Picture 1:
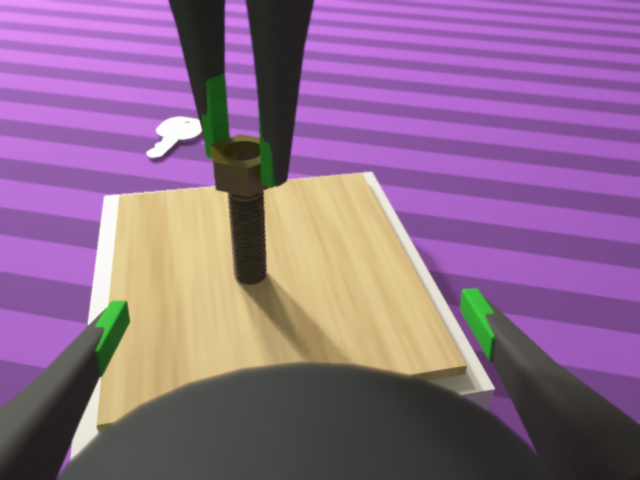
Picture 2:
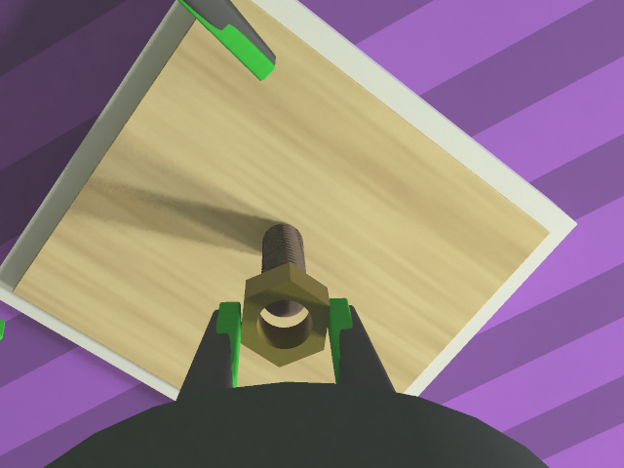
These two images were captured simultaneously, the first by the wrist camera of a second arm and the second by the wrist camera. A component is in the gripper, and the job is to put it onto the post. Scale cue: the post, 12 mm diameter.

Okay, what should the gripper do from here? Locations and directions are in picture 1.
It's lined up and straight, so slide it straight on.
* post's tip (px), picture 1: (245, 189)
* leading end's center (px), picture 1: (245, 178)
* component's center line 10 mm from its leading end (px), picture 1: (243, 150)
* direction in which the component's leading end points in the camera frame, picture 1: [-0.03, 0.80, 0.60]
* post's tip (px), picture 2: (284, 297)
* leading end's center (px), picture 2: (284, 304)
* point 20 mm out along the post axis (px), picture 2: (285, 338)
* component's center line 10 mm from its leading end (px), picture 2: (284, 324)
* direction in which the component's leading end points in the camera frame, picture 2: [-0.05, -0.36, 0.93]
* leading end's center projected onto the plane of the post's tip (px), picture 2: (284, 296)
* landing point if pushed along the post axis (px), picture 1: (245, 189)
